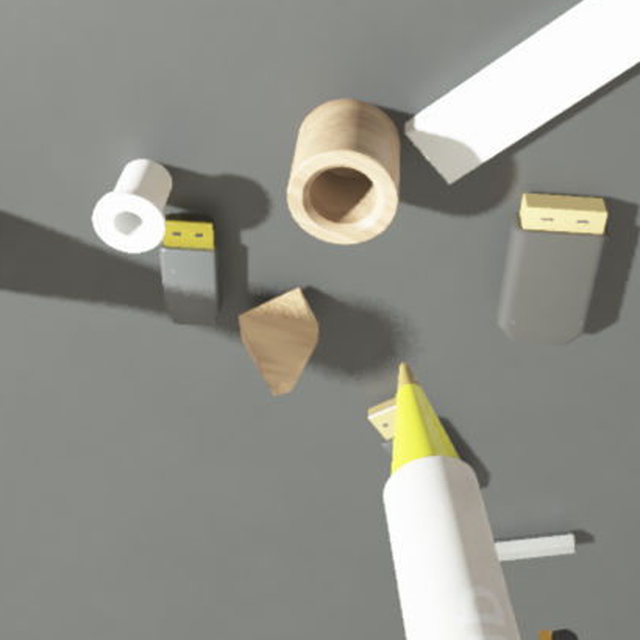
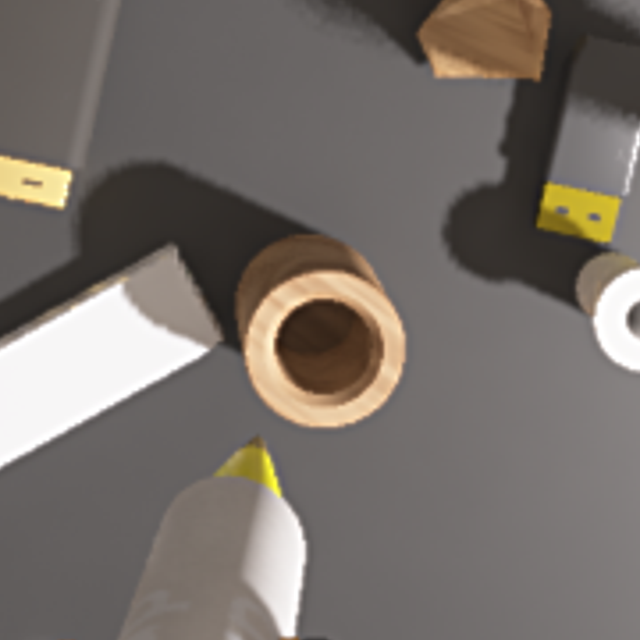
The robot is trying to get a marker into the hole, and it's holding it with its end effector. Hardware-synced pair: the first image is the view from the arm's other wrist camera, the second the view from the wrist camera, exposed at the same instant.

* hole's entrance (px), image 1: (343, 199)
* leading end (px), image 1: (404, 365)
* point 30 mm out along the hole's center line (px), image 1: (335, 270)
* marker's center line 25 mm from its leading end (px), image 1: (423, 454)
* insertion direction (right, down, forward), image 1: [-0.03, -0.58, 0.82]
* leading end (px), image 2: (257, 442)
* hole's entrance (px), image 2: (324, 349)
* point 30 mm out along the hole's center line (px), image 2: (344, 408)
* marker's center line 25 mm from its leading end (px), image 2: (238, 516)
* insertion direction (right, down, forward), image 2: [0.01, -0.08, 1.00]
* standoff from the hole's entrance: 59 mm
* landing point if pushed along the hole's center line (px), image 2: (236, 320)
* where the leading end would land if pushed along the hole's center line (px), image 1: (406, 209)
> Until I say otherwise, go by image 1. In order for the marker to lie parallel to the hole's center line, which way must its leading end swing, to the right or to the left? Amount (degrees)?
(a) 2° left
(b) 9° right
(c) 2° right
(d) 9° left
b
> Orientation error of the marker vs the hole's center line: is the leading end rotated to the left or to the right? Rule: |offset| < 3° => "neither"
left
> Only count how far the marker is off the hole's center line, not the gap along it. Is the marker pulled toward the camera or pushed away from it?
pushed
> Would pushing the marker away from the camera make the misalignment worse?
Yes
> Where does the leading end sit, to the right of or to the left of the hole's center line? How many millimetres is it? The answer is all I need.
16 mm right
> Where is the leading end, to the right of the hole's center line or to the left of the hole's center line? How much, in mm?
16 mm right
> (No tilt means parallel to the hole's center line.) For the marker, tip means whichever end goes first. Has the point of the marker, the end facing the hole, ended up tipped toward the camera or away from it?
Away from it
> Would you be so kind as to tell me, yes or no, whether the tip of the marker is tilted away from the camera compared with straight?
Yes
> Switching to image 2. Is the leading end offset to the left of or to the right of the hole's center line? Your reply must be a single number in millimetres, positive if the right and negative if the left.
-13
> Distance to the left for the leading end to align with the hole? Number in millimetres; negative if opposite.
-13
